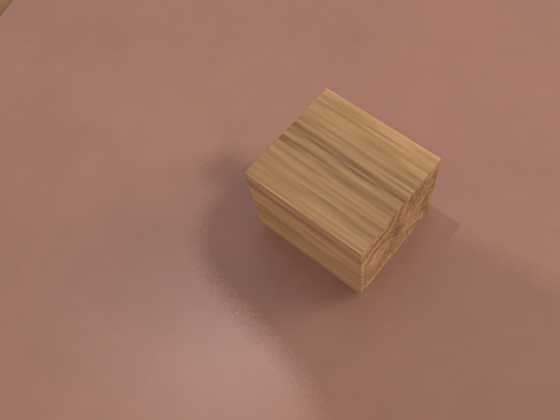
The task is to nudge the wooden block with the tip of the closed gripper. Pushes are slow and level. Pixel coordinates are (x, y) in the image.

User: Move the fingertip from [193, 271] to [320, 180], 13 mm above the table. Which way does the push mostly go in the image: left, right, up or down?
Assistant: right

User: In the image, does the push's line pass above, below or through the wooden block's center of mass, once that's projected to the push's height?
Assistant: Above it

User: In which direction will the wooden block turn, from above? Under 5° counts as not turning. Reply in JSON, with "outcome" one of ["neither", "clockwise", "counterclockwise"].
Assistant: {"outcome": "clockwise"}
